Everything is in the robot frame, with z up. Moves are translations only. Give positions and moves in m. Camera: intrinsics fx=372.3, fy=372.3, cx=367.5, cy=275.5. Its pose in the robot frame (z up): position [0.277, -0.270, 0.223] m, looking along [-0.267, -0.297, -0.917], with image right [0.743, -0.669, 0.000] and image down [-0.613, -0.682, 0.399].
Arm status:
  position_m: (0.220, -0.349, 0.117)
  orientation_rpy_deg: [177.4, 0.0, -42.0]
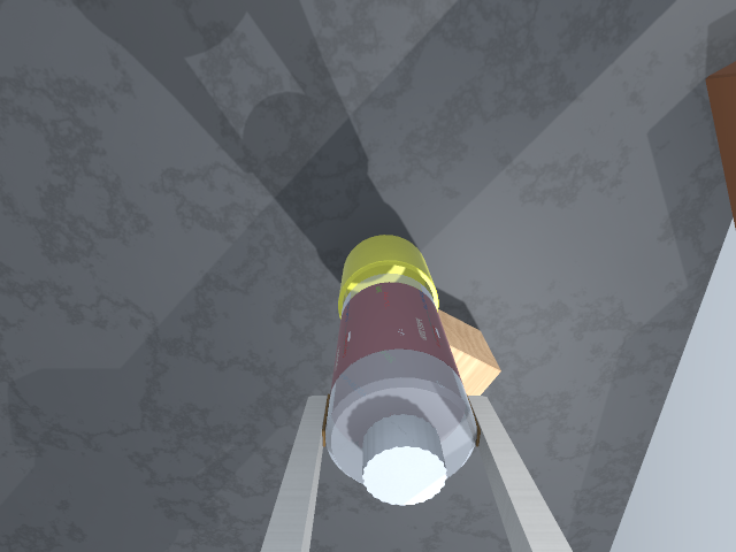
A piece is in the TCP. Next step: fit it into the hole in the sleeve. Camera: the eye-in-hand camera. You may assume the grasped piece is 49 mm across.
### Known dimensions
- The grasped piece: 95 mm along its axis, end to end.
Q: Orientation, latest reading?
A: [177.4, 0.0, -42.0]

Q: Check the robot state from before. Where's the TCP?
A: (0.220, -0.349, 0.117)

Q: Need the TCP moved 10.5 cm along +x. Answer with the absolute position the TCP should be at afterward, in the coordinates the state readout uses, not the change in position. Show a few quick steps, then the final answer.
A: Now at (0.220, -0.349, 0.117)
Move by (0.105, 0.000, 0.000)
x: 0.220 + 0.105 = 0.325
y: -0.349 + 0.000 = -0.349
z: 0.117 + 0.000 = 0.117
Answer: (0.325, -0.349, 0.117)

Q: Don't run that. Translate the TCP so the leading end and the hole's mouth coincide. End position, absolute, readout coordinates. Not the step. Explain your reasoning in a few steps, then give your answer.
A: Now at (0.220, -0.349, 0.117)
Move by (0.000, 0.000, -0.008)
x: 0.220 + 0.000 = 0.220
y: -0.349 + 0.000 = -0.349
z: 0.117 - 0.008 = 0.109
Answer: (0.220, -0.349, 0.109)
